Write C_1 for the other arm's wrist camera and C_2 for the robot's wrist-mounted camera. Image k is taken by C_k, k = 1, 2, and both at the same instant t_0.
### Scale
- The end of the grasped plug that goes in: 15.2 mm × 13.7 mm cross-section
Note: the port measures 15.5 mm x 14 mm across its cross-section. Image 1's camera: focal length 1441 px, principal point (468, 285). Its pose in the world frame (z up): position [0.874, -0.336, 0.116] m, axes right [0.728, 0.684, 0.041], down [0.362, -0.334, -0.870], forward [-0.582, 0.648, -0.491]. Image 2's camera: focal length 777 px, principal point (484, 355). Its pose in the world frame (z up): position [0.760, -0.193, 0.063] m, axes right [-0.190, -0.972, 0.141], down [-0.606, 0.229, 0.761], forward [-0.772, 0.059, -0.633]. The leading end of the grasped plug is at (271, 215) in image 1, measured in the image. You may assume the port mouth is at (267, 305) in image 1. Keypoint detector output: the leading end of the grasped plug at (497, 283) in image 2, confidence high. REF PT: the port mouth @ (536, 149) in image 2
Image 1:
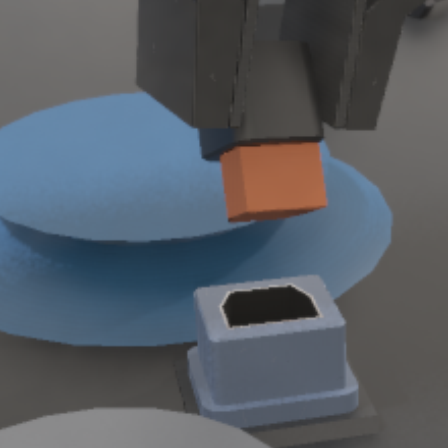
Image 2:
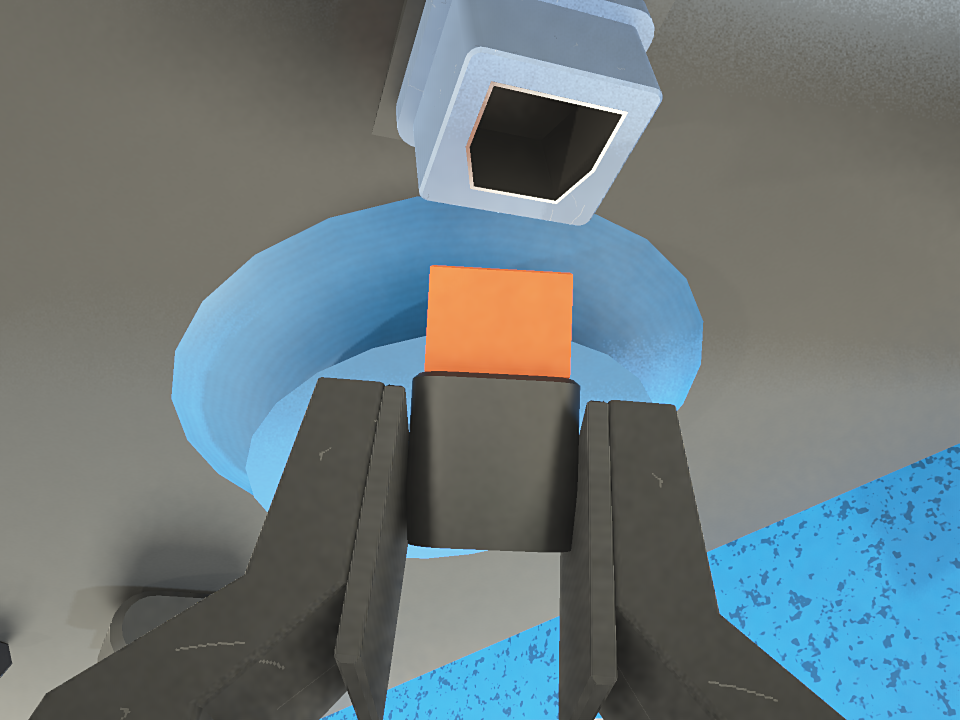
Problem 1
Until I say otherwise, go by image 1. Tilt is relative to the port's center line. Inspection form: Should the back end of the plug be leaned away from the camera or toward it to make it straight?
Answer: The back end should be leaned 28.0° toward the camera.
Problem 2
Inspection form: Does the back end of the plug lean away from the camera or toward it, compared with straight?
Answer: The back end leans 28.0° away from the camera.
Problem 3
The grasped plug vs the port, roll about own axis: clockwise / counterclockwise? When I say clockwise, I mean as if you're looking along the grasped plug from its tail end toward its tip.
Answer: counterclockwise
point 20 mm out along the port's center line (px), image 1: (262, 197)
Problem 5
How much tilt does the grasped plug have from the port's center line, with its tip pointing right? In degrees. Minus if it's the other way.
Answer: 4.9
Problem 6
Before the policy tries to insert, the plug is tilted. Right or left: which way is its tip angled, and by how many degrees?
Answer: Right, 4.9 degrees
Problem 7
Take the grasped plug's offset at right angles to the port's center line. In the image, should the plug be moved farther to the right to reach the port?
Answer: No
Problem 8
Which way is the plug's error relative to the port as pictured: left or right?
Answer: Right
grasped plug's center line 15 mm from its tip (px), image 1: (260, 131)
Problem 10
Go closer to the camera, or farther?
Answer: Closer.
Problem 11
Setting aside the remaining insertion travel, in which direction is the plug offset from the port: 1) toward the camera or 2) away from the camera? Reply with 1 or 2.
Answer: 2
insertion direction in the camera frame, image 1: [-0.01, 0.91, 0.42]
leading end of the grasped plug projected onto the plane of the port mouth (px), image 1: (274, 280)
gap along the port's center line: 0.0127 m
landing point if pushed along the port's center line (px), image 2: (485, 205)
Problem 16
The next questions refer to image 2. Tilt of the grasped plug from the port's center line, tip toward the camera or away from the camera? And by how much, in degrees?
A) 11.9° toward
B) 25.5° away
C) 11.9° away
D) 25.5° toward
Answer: D
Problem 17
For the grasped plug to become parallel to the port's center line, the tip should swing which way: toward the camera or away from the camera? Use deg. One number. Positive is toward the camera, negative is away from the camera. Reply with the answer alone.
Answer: -25.5
